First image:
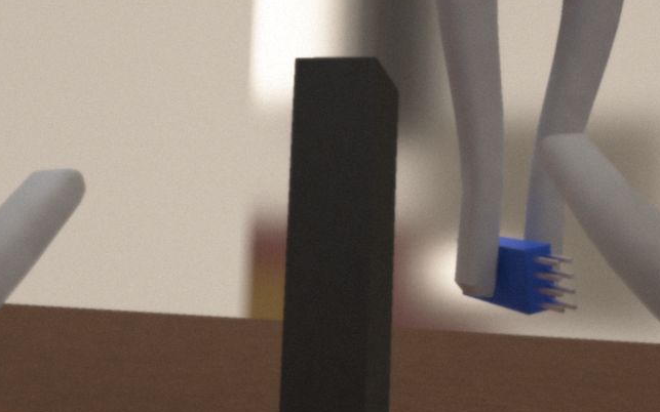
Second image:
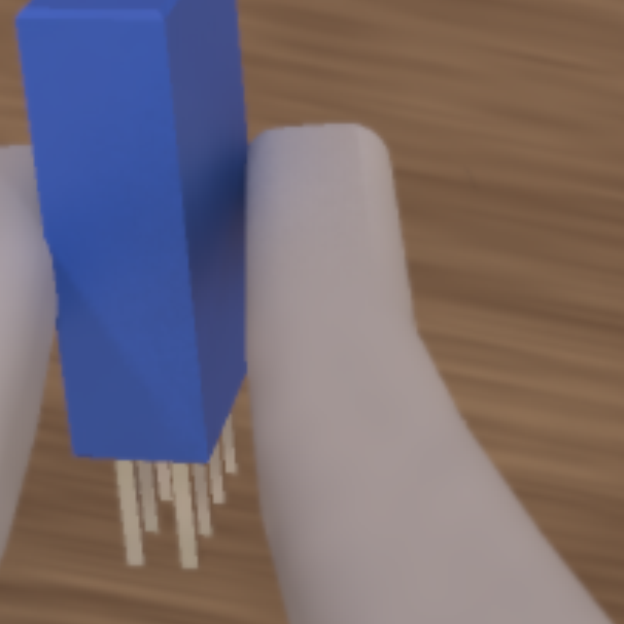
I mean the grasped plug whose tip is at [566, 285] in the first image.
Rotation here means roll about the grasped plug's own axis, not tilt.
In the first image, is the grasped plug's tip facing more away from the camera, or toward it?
toward

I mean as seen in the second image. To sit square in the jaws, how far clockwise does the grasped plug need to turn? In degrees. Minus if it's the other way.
-13
